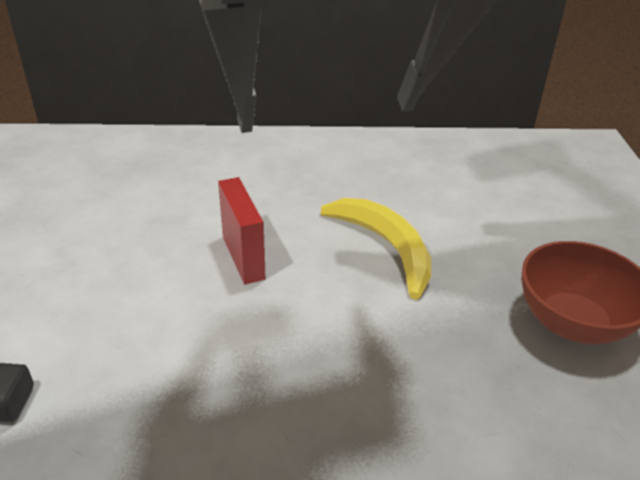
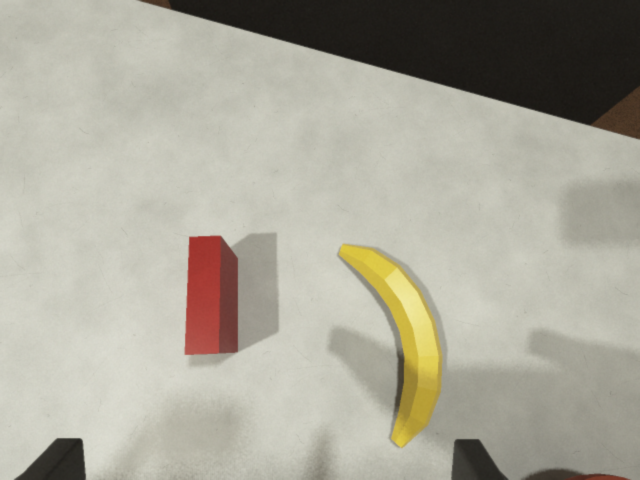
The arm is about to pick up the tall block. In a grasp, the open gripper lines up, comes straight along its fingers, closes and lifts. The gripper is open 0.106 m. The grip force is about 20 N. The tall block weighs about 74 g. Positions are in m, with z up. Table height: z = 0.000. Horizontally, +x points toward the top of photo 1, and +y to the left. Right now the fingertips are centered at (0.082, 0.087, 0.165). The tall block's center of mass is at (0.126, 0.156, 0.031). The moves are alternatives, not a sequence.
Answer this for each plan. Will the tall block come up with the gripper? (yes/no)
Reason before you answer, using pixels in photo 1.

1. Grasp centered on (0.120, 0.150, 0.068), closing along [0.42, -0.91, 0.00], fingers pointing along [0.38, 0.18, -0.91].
Open fingertips: (181, 212) and (305, 183)
Their height above the table: 0.068 m
Way in: clear.
Between the pads: nothing. They close 0.005 m short of it.
Answer: no

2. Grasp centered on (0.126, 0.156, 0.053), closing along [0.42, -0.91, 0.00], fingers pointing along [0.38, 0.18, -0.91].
Open fingertips: (177, 222) and (298, 194)
Their height above the table: 0.053 m
Way in: clear.
The fingers overlap it by 0.012 m from their tips.
Width at the pads: 0.019 m
Once gripped, the pads press on it head-on.
Weight: about 74 g
Center of mass: (241, 229)
The pads can hold that.
Answer: yes

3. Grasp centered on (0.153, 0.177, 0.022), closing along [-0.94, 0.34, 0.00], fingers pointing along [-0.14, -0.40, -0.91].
Open fingertips: (192, 253) and (245, 187)
Their height above the table: 0.022 m
Way in: clear.
The fingers overlap it by 0.012 m from their tips.
They meet a corner or a slope.
That's too steep for friction to hold.
Answer: no

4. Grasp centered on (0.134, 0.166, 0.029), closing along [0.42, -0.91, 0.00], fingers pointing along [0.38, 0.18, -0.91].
Open fingertips: (169, 240) and (286, 211)
Their height above the table: 0.029 m
Way in: clear.
The fingers overlap it by 0.039 m from their tips.
Width at the pads: 0.018 m
Once gripped, the pads press on it head-on.
Weight: about 74 g
Center of mass: (241, 229)
The pads can hold that.
Answer: yes

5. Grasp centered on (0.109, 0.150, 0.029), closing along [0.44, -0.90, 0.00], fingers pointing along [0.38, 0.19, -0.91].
Open fingertips: (184, 260) and (304, 227)
Their height above the table: 0.029 m
Way in: clear.
The fingers overlap it by 0.037 m from their tips.
Width at the pads: 0.020 m
Once gripped, the pads press on it head-on.
Weight: about 74 g
Center of mass: (241, 229)
The pads can hold that.
Answer: yes

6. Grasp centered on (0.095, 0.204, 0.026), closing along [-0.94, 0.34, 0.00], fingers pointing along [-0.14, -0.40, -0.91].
Open fingertips: (144, 298) and (208, 220)
Their height above the table: 0.026 m
Way in: clear.
Between the pads: nothing. They close 0.013 m to the side of it.
Answer: no
